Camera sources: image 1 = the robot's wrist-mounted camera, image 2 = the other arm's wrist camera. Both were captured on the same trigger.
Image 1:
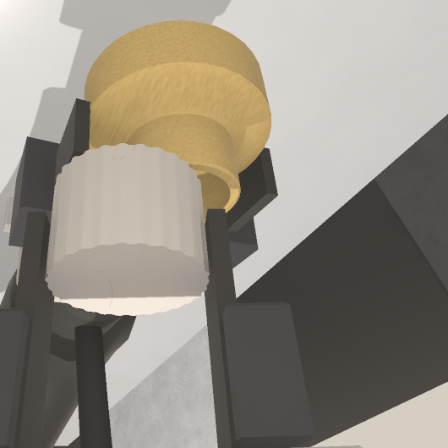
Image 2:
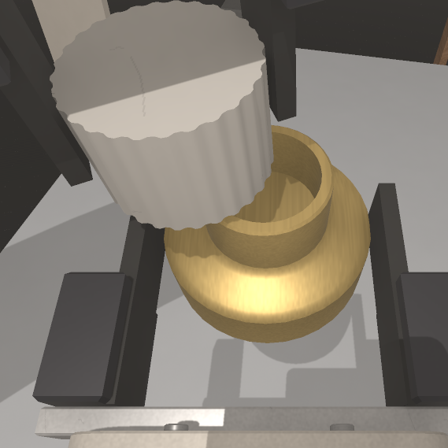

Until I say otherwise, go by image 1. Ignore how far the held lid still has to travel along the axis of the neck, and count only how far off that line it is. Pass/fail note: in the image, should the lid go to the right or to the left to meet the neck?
To the right

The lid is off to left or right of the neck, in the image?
Left

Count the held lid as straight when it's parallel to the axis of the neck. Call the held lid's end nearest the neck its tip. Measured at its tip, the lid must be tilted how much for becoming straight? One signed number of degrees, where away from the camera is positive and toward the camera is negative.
-2°

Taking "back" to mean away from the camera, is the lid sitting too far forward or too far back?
too far forward

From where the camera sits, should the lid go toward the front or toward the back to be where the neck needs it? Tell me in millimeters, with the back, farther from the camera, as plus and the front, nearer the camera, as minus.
+10.0 mm

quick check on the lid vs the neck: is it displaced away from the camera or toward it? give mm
toward the camera, 10.0 mm
